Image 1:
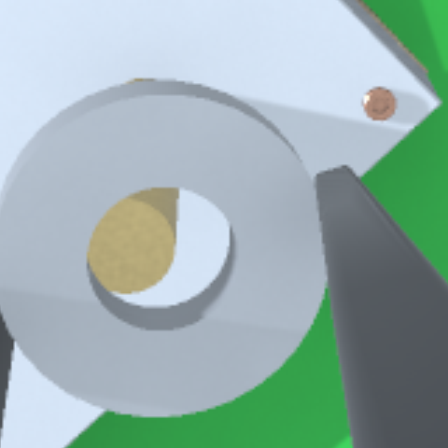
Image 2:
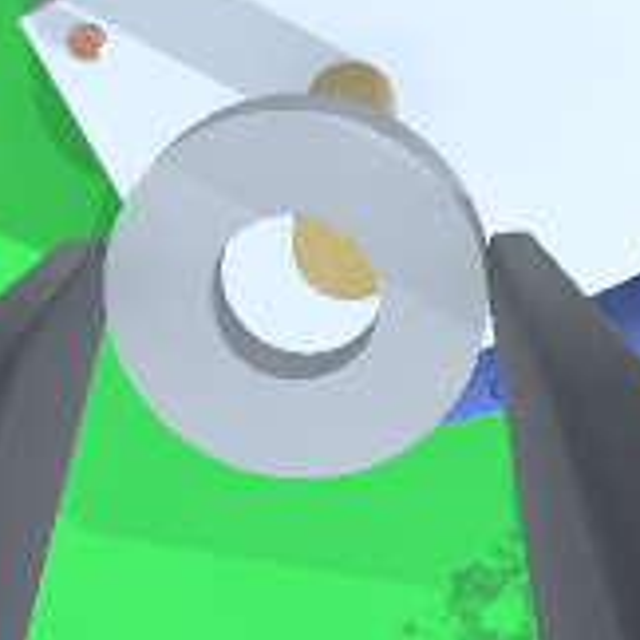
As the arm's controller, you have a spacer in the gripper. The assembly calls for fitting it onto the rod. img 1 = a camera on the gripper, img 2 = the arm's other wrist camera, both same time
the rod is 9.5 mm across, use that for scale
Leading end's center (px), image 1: (157, 238)
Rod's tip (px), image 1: (125, 246)
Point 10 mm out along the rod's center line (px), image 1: (119, 283)
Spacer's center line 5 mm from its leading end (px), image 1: (161, 255)
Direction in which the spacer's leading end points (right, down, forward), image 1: [-0.12, -0.25, 0.96]
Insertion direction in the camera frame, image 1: [-0.01, -0.27, 0.96]
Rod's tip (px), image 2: (349, 246)
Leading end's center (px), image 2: (304, 274)
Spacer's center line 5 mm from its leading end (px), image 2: (295, 293)
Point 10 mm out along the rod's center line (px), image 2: (349, 286)
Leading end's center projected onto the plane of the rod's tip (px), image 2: (305, 259)
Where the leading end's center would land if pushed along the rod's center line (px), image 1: (158, 225)
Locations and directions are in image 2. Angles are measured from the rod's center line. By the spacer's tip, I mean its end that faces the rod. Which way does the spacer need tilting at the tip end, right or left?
Left
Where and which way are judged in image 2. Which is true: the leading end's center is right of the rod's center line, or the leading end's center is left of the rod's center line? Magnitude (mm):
Left, 3.6 mm
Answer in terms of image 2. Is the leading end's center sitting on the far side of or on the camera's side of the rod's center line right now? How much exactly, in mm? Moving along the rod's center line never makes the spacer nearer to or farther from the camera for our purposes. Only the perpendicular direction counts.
Far side, 1.3 mm
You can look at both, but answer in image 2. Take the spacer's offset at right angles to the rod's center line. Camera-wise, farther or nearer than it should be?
Farther
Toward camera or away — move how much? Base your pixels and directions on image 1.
2.5 mm away from the camera.
